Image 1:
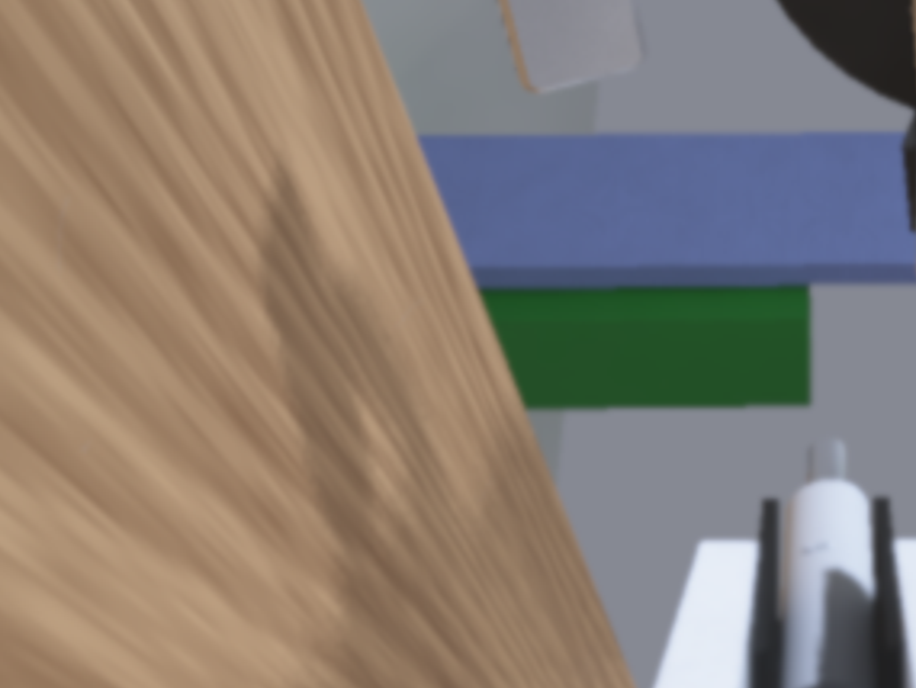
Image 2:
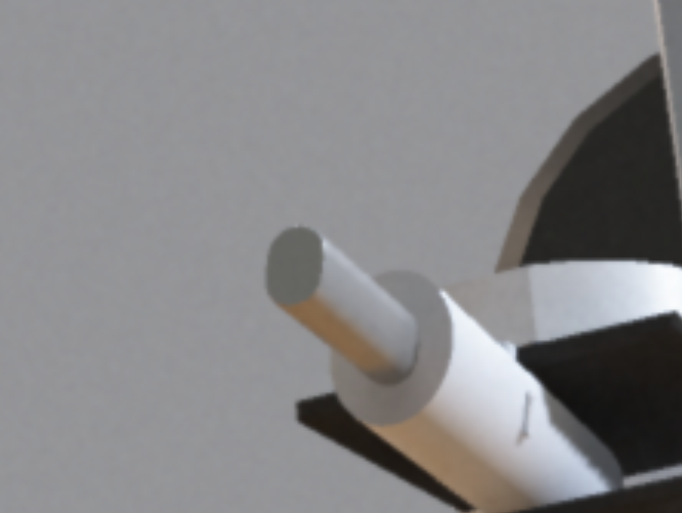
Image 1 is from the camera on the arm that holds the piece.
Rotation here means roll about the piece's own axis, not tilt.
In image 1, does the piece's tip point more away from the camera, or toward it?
Away
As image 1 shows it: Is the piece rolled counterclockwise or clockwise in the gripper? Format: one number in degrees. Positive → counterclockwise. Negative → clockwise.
13
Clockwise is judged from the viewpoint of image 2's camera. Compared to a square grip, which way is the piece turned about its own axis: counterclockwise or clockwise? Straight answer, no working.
Clockwise
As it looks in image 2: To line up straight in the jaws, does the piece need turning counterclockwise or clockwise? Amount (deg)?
13° counterclockwise
